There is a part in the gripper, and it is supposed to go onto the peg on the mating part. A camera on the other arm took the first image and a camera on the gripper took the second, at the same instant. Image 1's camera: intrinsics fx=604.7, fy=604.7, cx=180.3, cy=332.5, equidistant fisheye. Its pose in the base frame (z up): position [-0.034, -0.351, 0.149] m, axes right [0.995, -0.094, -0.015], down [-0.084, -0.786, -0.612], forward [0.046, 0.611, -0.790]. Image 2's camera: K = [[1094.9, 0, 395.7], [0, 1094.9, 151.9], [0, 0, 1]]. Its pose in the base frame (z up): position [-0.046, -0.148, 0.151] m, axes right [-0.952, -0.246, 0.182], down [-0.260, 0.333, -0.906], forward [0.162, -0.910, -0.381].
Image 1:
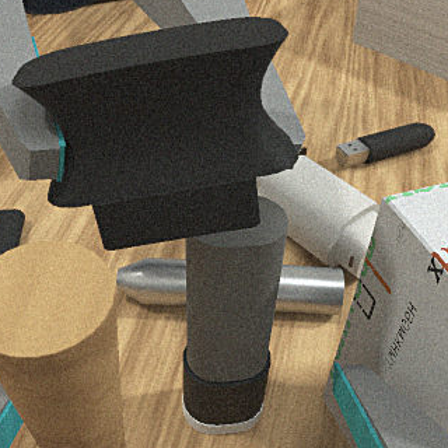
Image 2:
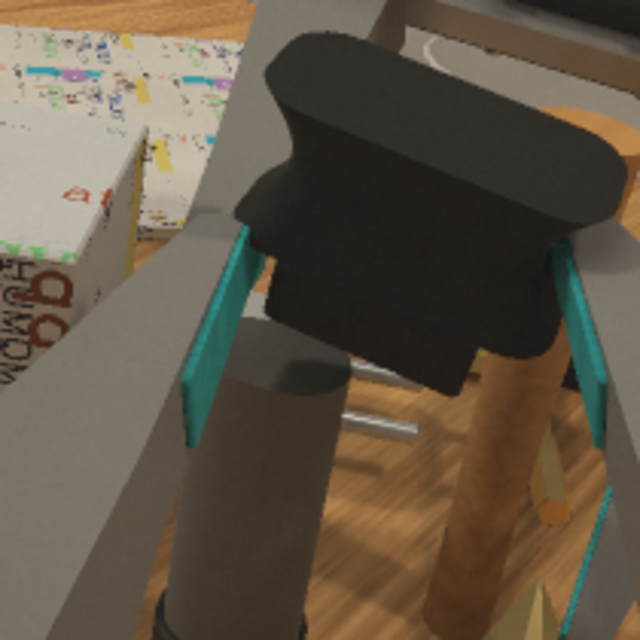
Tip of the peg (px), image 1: (237, 219)
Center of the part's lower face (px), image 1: (178, 207)
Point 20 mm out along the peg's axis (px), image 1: (242, 133)
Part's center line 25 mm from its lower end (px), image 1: (153, 74)
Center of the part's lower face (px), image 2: (383, 306)
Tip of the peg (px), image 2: (276, 354)
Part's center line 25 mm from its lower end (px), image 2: (436, 154)
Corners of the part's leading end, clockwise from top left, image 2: (321, 222), (497, 297), (456, 402), (258, 315)
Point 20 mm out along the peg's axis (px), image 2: (299, 218)
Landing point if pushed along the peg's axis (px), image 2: (372, 361)
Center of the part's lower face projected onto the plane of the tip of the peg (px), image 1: (179, 242)
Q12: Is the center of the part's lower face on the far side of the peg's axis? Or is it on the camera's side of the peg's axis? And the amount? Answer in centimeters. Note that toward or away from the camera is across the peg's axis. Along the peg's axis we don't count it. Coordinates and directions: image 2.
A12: Far side, 0.3 cm
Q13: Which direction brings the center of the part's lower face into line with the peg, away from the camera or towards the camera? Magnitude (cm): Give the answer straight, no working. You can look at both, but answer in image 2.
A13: Towards, 0.3 cm
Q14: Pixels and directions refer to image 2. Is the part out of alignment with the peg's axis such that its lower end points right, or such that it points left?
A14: Left
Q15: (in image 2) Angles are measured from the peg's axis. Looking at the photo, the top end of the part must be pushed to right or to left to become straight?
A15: left
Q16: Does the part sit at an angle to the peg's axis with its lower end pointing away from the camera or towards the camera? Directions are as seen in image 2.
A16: Away
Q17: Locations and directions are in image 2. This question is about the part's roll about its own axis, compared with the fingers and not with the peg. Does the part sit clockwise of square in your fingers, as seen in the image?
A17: Yes
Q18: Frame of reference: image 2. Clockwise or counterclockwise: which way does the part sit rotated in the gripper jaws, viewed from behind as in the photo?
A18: Clockwise
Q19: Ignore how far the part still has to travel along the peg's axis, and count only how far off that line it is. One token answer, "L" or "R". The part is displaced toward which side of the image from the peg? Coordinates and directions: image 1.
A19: L
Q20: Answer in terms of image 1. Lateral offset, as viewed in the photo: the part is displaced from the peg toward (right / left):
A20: Left
